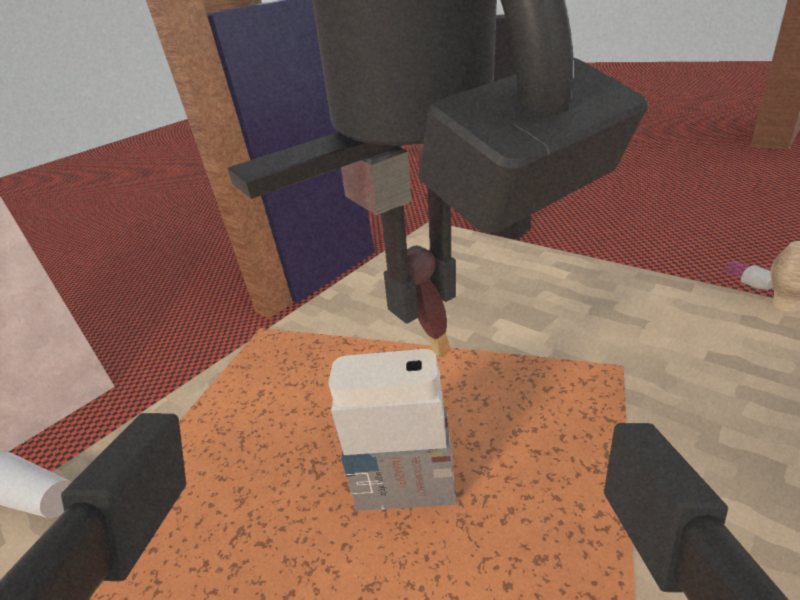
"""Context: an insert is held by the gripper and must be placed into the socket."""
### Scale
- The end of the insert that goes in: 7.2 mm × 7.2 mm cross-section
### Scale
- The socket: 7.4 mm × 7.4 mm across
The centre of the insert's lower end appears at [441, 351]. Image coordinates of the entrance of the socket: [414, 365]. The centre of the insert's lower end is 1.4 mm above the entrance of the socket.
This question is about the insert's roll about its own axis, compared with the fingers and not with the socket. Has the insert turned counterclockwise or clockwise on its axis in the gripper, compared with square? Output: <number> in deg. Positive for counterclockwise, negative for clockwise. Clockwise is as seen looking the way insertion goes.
0
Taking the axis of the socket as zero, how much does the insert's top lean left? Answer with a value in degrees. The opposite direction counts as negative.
+7
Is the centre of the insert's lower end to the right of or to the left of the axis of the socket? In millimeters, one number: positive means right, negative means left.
+14.5
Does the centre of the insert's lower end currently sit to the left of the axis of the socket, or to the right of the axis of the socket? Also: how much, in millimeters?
14.5 mm right
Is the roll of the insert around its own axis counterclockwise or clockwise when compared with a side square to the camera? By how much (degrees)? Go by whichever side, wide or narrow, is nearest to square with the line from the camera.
30° counterclockwise
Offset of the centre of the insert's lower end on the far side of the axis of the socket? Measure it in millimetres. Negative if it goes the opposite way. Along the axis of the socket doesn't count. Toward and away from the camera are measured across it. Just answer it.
+6.6
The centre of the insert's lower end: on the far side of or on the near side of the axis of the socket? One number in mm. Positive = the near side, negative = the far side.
-6.6
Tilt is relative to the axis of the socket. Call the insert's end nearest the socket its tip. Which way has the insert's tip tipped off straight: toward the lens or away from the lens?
Away from the lens, by 2°.
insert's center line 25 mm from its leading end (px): [430, 312]
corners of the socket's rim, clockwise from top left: [406, 361], [421, 360], [421, 370], [406, 371]
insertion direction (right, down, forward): [0.13, 0.83, 0.55]
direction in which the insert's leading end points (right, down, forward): [0.26, 0.78, 0.57]
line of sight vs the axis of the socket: 49°
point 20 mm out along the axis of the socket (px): [409, 333]
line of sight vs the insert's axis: 48°
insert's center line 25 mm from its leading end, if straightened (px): [437, 310]
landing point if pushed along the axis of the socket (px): [442, 353]
